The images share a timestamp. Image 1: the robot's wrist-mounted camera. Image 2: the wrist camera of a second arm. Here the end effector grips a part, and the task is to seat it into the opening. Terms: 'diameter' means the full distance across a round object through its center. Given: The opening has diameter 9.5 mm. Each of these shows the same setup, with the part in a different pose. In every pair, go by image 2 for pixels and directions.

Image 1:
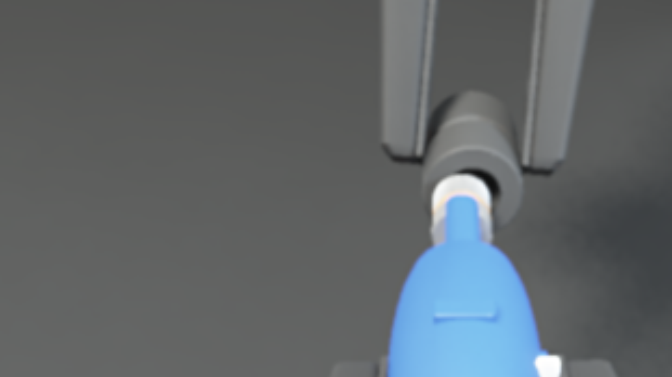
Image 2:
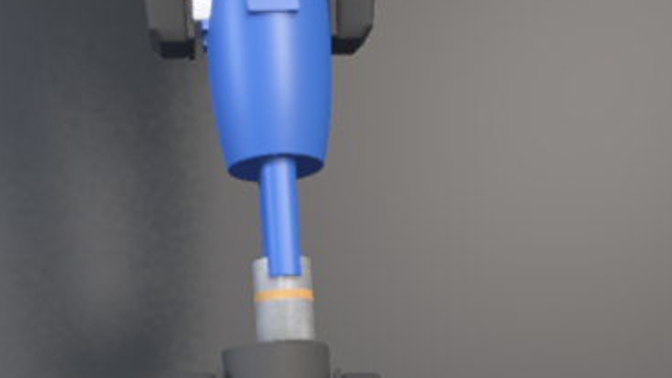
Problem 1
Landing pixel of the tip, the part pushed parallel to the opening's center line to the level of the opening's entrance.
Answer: (286, 346)
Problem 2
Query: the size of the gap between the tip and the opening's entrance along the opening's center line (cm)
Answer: 0.06

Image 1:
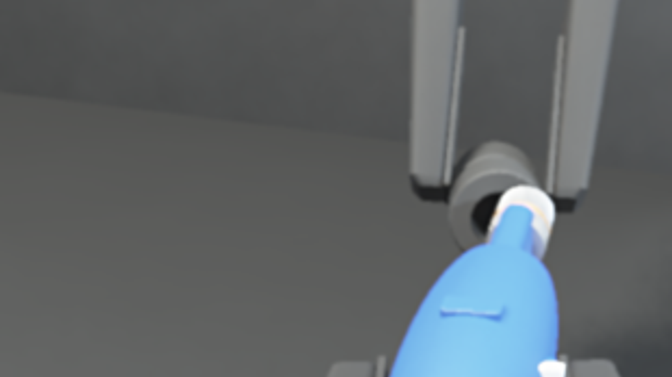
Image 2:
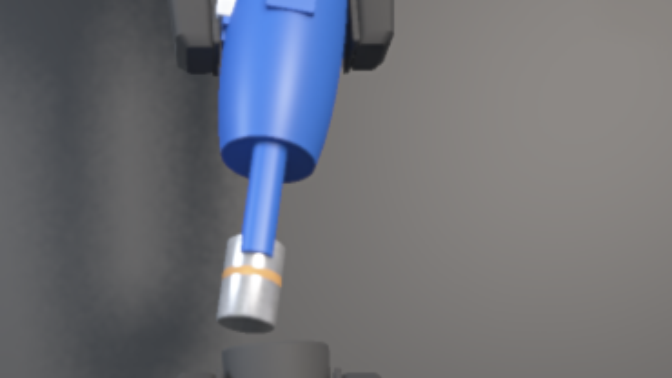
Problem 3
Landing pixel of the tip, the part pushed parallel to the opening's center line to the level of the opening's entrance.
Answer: (247, 346)
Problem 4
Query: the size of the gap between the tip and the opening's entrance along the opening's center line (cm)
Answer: 0.33

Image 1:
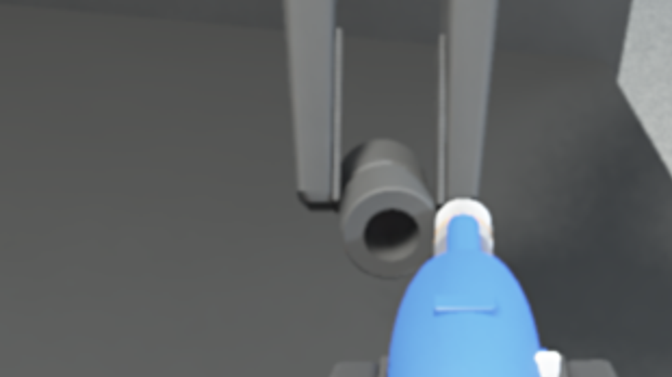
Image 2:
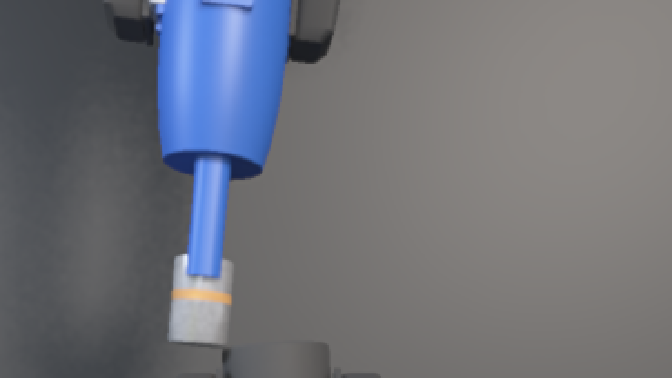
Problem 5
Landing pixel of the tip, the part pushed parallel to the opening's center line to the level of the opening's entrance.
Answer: (197, 349)
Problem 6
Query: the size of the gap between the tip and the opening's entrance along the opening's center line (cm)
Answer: 0.08
